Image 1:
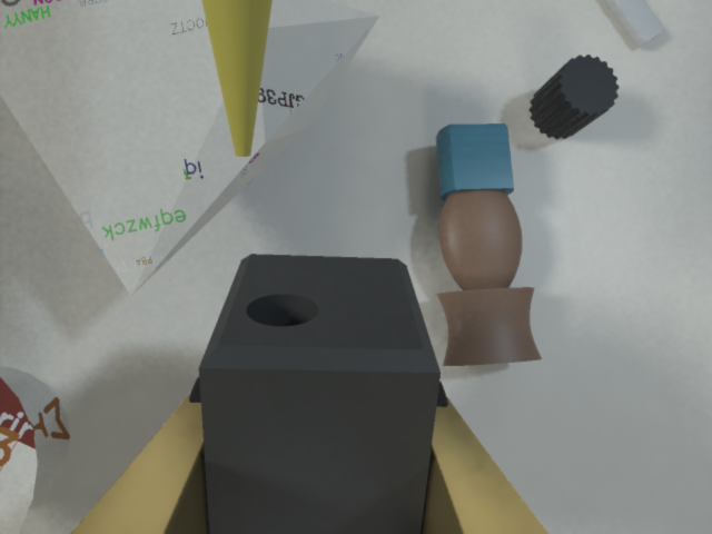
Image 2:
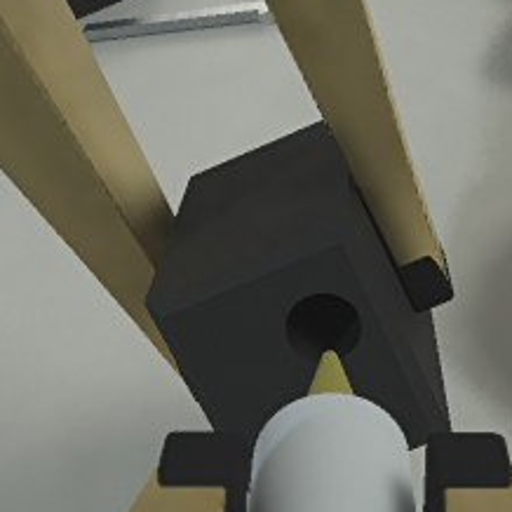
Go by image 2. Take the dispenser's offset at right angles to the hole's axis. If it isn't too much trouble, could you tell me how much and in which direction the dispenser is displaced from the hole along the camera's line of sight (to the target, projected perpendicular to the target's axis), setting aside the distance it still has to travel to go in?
8 mm toward the camera
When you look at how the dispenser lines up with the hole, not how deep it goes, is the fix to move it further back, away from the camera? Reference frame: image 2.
Yes
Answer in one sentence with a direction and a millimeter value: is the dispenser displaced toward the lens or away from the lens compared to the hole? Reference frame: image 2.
It is displaced 8 mm toward the lens.
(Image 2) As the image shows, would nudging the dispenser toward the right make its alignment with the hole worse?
Yes
